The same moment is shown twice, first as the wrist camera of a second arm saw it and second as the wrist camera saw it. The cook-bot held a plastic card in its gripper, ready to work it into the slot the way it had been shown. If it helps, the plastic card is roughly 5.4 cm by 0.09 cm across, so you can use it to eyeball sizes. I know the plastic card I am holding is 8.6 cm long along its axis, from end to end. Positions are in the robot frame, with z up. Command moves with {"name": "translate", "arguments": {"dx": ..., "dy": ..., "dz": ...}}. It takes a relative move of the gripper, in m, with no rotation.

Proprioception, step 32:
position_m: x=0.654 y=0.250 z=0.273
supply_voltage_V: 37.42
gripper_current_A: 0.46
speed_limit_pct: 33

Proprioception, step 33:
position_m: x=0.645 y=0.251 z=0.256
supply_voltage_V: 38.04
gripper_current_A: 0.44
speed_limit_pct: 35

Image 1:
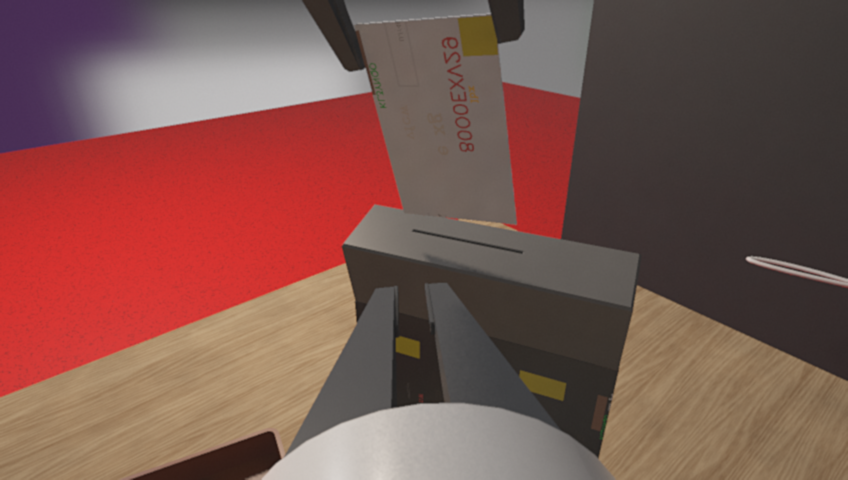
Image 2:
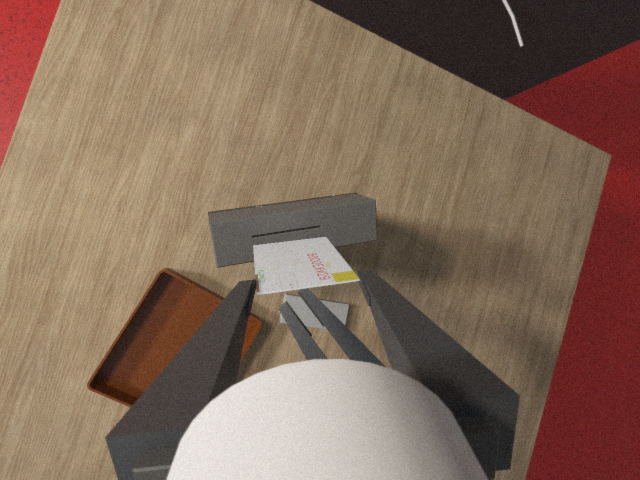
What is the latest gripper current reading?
0.44 A
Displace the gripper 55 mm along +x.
{"name": "translate", "arguments": {"dx": 0.055, "dy": 0.000, "dz": 0.000}}
